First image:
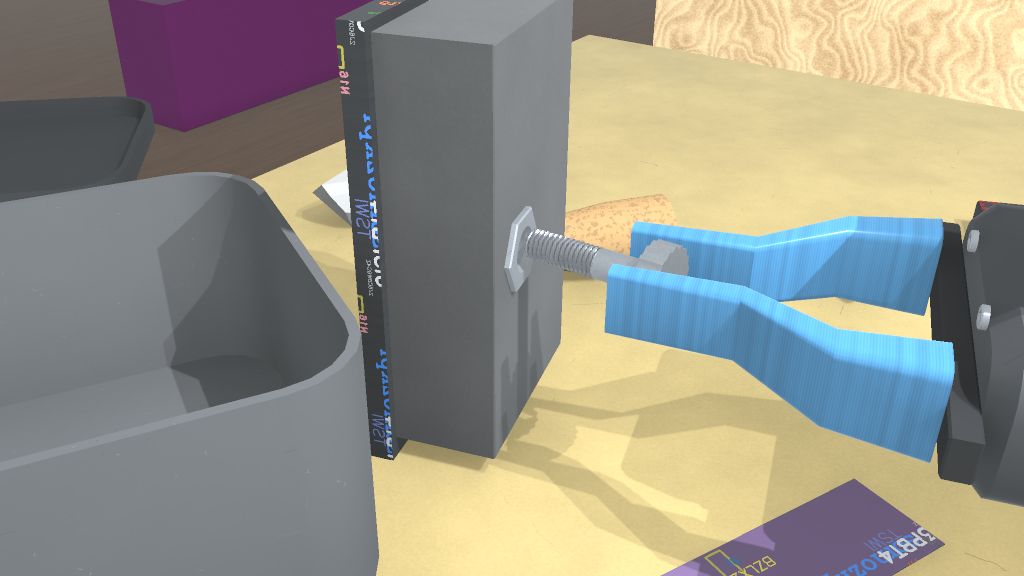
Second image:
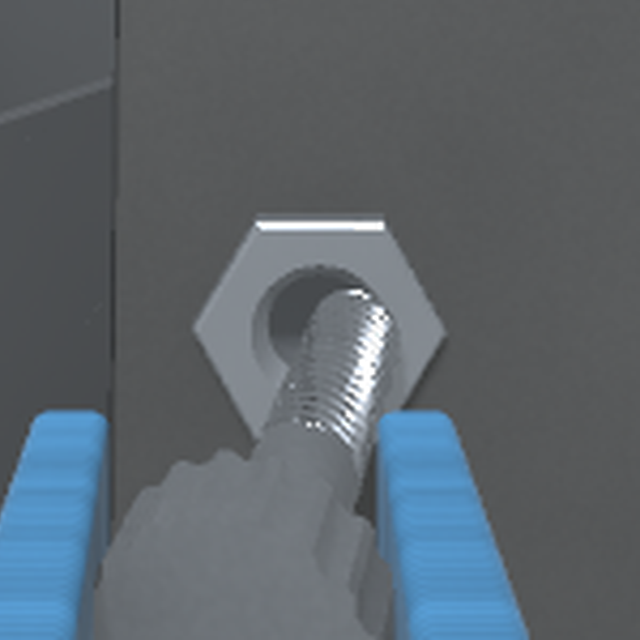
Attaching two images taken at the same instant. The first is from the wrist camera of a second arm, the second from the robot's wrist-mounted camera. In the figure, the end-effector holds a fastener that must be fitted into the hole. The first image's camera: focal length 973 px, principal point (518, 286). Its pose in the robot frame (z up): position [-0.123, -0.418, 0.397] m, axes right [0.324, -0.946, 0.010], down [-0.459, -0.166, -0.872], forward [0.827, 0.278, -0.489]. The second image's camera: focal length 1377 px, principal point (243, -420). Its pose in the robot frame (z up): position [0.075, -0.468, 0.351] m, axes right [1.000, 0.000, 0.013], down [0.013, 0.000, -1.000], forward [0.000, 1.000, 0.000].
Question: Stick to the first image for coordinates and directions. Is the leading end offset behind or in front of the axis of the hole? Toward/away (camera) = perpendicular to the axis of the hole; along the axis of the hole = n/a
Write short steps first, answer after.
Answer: The first image: leading end at (532, 243), hole at (524, 249)
The second image: leading end at (355, 334), hole at (319, 334)
Let g be the gap along the axis, d the offset away from the first image's camera, and s the offset downward in the first image
s ≈ -1.9 mm
In the first image it looks 1.7 mm out along the axis: 0.96 g + 0.28 d = 1.7
In the second image it looks 3.0 mm across the axis (right is positive): 0.82 d - 0.57 s = 3.0
Solving: g = 1.1 mm, d = 2.3 mm
=> Behind
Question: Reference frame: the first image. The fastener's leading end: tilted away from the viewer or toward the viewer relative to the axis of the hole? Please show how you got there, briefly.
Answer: If it were straight, the fastener would be seen about 74° from end-on
It's seen about 61° from end-on
Its rear end leans 74 - 61 = 13° toward the viewer, so its leading end points away from the viewer
=> Away
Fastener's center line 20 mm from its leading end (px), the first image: (601, 264)
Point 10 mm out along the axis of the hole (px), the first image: (563, 255)
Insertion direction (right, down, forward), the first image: [-0.95, -0.17, 0.28]
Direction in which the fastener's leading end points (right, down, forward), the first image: [-0.83, -0.28, 0.49]
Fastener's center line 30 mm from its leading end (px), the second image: (266, 581)
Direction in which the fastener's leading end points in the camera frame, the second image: [0.27, 0.01, 0.96]
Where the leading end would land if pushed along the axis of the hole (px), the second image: (354, 327)
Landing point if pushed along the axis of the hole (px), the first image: (528, 242)
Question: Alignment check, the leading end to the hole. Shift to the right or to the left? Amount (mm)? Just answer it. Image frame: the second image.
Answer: Left, 3.0 mm
